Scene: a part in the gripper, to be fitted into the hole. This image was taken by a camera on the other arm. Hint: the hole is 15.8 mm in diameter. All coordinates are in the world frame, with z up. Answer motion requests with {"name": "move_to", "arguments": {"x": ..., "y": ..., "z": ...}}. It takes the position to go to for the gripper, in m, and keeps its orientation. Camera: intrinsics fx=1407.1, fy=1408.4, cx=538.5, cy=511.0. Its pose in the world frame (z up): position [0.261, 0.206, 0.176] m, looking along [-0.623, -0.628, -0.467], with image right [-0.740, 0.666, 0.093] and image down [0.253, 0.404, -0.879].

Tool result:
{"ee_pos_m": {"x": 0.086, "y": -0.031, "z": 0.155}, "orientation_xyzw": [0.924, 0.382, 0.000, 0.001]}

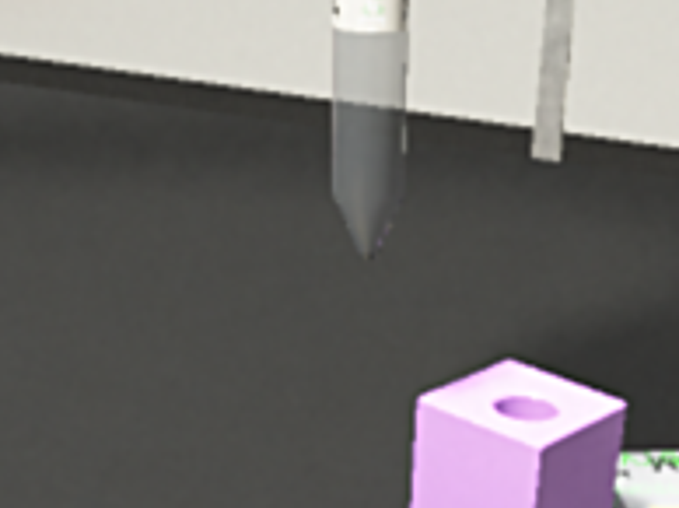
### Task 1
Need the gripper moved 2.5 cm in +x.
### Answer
{"name": "move_to", "arguments": {"x": 0.111, "y": -0.031, "z": 0.155}}
